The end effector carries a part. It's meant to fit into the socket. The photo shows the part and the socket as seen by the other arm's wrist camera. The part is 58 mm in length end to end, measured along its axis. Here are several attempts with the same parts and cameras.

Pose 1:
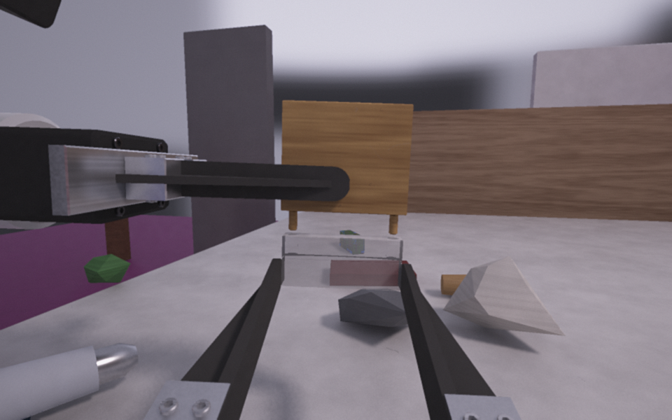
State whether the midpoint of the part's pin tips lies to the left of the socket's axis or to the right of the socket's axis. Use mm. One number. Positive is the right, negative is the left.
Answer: 0
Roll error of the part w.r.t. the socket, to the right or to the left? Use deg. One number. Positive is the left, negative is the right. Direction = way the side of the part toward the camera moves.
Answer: 0
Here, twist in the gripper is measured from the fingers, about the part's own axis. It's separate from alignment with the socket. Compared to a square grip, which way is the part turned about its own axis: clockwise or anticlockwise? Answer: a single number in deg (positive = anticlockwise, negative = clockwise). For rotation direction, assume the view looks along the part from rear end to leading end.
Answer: 0
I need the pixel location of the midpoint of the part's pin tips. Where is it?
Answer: [342, 232]
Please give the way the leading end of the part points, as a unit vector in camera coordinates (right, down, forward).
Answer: [-0.04, 0.99, 0.12]
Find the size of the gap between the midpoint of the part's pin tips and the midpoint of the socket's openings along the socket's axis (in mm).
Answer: 2

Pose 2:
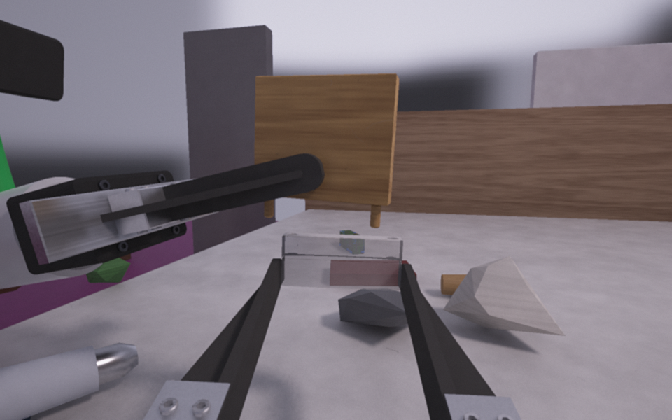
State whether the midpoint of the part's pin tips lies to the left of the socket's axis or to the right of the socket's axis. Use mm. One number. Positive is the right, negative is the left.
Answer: -10
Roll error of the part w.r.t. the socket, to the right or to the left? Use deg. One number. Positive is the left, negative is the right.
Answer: +15
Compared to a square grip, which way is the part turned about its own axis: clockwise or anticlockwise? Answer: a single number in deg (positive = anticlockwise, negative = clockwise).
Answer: -1
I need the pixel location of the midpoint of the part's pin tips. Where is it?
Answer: [319, 222]
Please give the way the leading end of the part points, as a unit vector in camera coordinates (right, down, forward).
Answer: [-0.05, 0.99, 0.14]
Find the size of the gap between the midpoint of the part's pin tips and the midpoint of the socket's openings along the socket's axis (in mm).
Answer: 9

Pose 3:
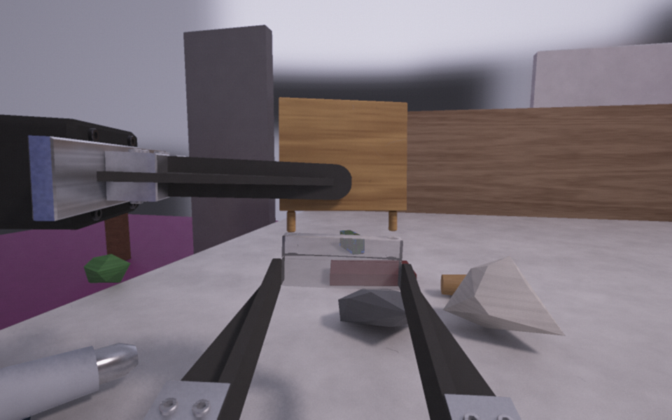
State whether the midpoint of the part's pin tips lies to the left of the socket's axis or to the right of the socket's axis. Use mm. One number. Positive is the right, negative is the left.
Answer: 0
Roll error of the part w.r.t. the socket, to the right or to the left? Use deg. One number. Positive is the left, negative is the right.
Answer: -9
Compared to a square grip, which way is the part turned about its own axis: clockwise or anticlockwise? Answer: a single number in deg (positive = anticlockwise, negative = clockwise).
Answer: -2
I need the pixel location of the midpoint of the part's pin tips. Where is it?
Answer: [343, 231]
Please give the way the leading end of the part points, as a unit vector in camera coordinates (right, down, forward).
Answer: [0.00, 1.00, 0.03]
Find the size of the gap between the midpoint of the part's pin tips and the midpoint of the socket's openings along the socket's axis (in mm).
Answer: 3

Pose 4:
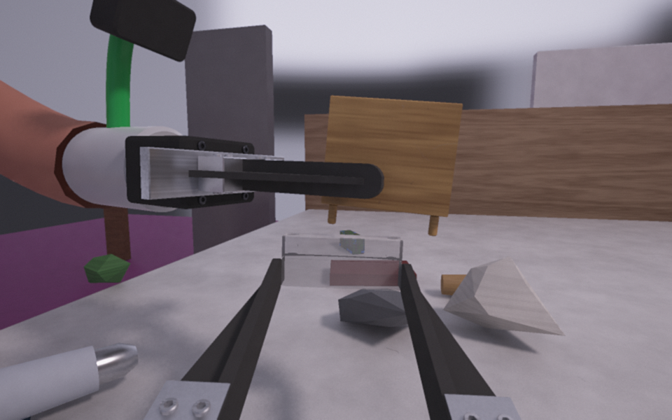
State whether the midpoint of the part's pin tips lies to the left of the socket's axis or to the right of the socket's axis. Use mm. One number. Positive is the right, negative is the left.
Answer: +18
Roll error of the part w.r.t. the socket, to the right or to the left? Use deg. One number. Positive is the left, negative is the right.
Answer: +8
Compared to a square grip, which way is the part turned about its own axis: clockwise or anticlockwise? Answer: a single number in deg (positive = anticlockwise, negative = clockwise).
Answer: +17
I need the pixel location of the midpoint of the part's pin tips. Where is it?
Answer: [380, 229]
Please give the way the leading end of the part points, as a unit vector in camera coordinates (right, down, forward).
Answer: [-0.09, 0.99, 0.12]
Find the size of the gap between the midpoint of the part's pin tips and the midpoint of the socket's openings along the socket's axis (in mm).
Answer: 4

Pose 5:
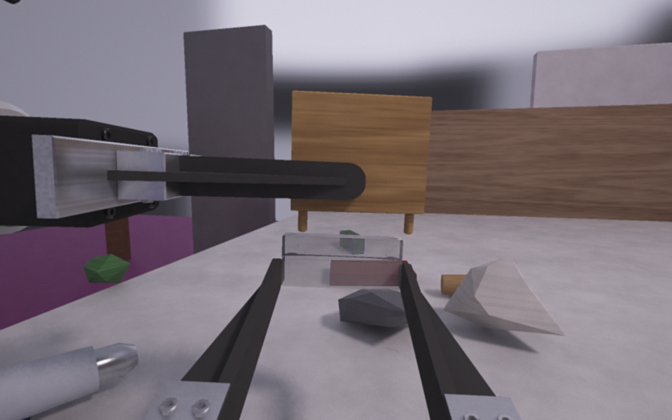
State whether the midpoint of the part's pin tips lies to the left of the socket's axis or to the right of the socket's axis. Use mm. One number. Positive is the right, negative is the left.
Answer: +6
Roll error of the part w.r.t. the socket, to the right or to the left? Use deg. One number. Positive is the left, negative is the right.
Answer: -5
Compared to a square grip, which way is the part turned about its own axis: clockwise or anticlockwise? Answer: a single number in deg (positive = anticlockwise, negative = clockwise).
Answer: 0
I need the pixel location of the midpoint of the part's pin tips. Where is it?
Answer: [355, 232]
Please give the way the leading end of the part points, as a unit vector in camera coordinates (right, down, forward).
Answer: [-0.04, 0.99, 0.15]
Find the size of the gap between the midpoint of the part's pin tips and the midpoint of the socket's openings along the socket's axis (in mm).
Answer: 4

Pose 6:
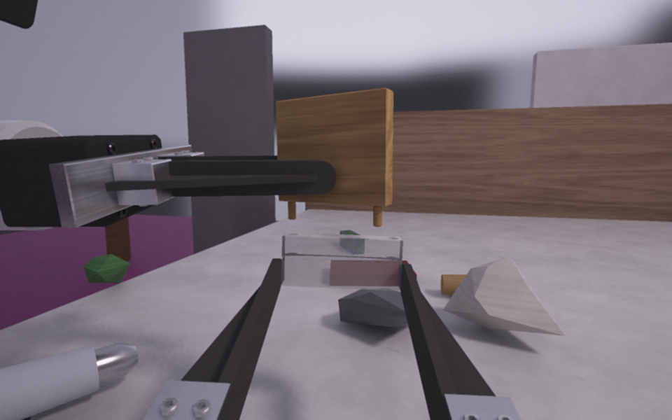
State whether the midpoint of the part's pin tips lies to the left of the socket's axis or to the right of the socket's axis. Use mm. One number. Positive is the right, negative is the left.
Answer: -5
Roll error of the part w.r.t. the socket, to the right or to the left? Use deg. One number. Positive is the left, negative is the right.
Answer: +28
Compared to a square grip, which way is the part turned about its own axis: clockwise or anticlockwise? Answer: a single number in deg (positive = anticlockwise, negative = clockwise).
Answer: -28
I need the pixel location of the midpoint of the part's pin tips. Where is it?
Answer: [331, 222]
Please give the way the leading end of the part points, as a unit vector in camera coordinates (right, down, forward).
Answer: [0.01, 0.99, 0.12]
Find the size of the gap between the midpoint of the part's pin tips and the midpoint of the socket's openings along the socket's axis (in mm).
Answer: 6

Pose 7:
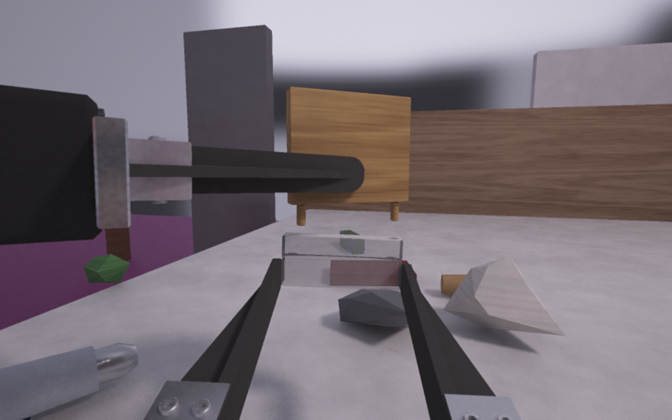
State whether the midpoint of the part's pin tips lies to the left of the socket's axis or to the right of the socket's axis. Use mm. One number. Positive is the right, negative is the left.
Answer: +3
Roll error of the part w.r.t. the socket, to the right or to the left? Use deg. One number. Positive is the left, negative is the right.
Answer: -22
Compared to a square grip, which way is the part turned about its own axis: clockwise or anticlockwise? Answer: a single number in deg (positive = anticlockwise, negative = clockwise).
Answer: -11
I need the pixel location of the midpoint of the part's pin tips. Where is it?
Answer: [350, 223]
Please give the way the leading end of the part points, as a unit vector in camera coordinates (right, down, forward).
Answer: [0.00, 0.99, 0.10]
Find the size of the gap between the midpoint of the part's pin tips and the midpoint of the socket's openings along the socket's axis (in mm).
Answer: 6
